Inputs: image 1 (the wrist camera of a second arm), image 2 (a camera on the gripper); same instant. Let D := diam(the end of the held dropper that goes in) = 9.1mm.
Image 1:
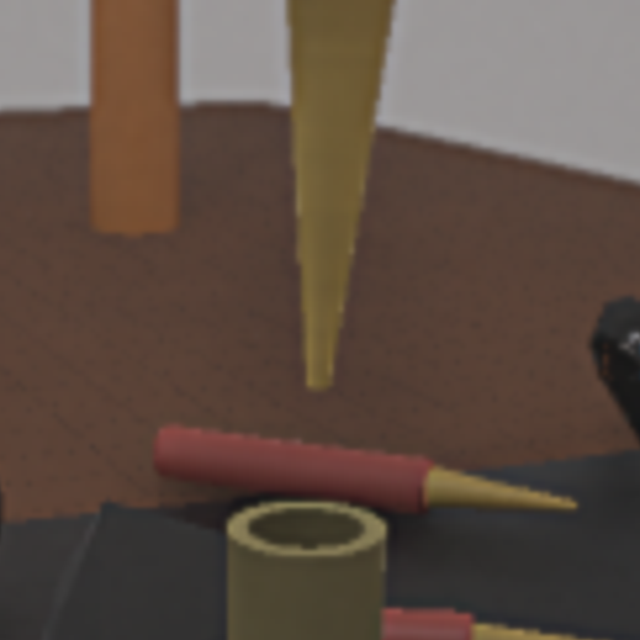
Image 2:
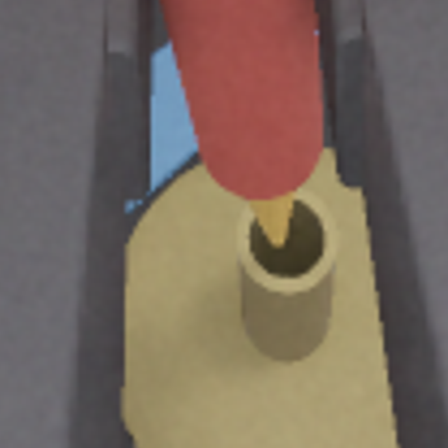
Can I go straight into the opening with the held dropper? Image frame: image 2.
No. Swing the held dropper's top 3° right, pivoting on its tip. Shift the held dropper 1.2 mm right and 3.3 mm away from the camera. Then push it straight in.

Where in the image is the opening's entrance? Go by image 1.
(306, 527)

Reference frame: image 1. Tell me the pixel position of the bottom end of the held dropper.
(317, 386)

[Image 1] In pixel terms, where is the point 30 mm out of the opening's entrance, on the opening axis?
(312, 159)

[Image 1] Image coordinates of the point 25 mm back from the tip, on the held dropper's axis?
(336, 78)

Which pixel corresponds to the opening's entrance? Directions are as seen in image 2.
(286, 237)

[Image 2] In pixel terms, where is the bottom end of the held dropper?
(277, 237)

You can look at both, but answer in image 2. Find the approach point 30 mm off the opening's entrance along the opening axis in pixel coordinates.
(287, 150)

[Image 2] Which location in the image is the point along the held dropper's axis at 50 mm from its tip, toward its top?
(250, 71)

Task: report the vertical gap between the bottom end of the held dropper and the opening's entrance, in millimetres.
11.0 mm

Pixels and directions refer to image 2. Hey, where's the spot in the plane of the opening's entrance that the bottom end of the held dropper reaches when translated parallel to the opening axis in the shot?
(277, 265)

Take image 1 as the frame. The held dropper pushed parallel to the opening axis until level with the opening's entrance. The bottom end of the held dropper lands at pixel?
(315, 513)

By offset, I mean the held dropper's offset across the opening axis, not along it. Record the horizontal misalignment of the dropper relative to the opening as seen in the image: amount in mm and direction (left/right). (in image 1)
0.7 mm right

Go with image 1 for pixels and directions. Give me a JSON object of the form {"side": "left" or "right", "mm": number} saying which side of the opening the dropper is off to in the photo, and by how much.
{"side": "right", "mm": 0.7}

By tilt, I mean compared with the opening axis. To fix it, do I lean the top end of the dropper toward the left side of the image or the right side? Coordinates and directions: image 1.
Left side

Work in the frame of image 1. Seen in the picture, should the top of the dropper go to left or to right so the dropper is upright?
left
